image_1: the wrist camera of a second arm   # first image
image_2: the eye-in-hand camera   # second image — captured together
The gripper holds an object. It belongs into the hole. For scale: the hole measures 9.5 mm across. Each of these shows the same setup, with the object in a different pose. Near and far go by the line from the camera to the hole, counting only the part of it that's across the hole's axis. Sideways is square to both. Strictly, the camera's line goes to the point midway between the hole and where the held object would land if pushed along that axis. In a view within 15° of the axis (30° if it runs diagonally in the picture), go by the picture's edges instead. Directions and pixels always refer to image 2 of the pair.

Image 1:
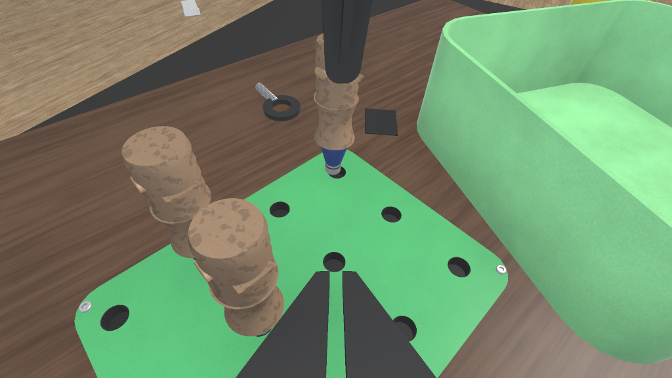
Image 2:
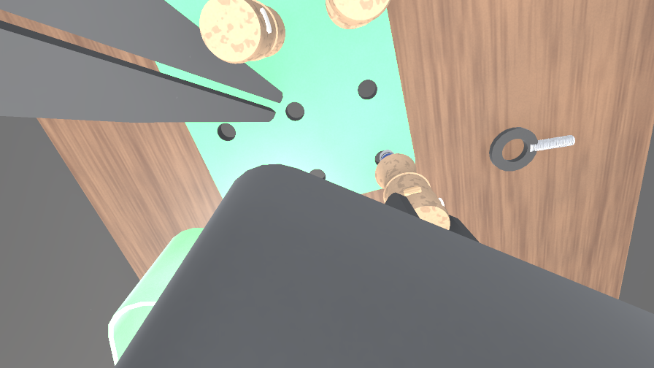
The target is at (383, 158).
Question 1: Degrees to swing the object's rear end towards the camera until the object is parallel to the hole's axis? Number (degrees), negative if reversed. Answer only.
1
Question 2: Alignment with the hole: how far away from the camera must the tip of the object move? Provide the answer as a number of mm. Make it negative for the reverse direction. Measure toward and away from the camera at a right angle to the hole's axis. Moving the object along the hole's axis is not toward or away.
0.8
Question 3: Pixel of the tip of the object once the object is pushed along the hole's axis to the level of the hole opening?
(386, 155)

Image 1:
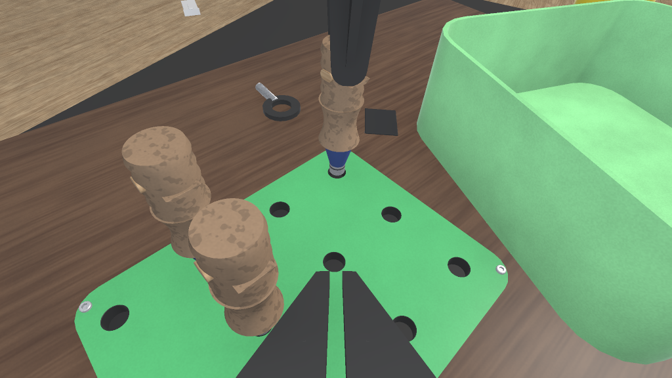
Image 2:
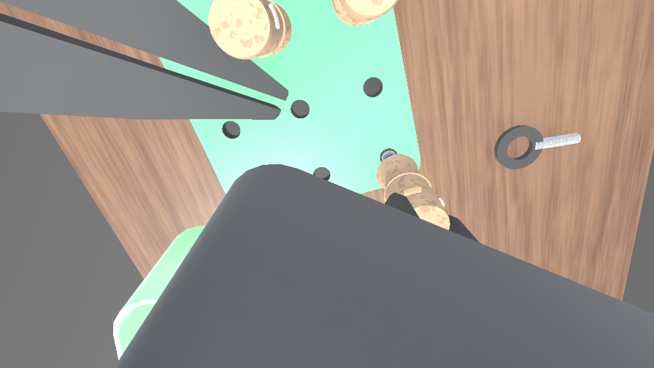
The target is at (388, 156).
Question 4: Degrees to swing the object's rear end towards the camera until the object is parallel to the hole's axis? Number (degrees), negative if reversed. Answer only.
0
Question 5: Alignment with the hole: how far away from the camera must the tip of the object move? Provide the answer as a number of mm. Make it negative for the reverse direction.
0.0
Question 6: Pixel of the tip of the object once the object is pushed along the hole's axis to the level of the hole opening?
(388, 156)

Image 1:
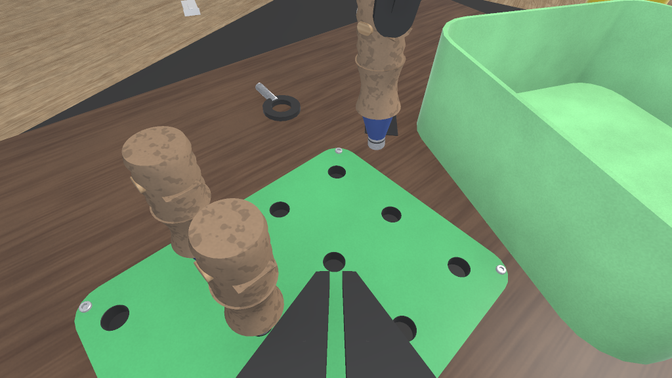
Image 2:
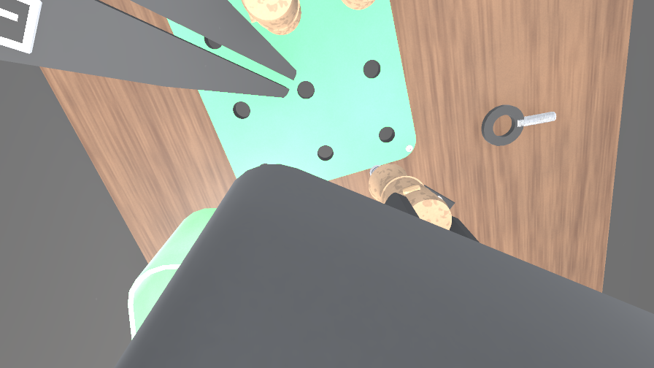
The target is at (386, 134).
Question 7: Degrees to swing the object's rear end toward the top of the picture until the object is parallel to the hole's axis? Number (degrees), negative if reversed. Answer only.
-4
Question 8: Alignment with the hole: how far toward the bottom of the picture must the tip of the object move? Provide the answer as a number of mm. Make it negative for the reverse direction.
-16.4
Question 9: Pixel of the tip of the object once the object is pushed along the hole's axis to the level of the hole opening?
(370, 160)
